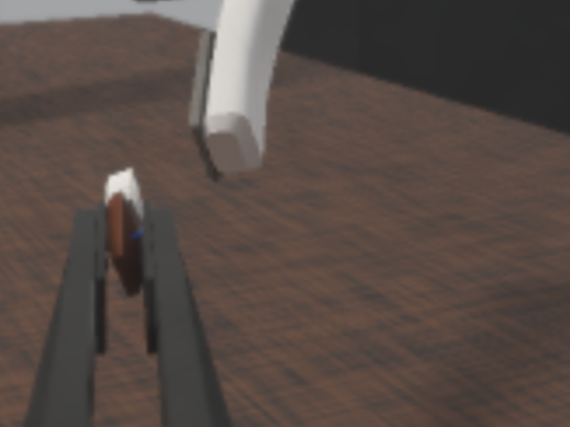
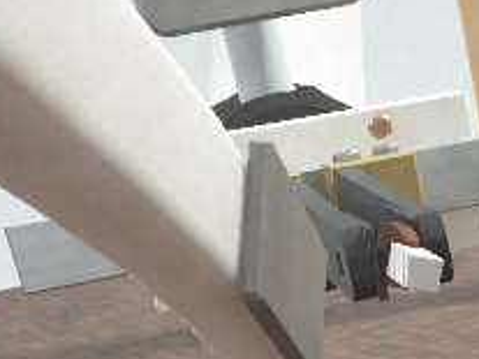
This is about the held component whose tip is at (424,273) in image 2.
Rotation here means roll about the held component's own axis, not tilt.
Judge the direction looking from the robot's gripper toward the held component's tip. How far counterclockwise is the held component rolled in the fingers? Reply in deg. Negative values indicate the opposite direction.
22

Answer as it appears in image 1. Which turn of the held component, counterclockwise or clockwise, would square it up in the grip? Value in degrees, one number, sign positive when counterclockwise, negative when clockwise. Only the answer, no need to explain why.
-22

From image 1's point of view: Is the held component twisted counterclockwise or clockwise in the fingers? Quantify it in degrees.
Counterclockwise, 22°

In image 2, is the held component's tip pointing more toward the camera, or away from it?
Toward
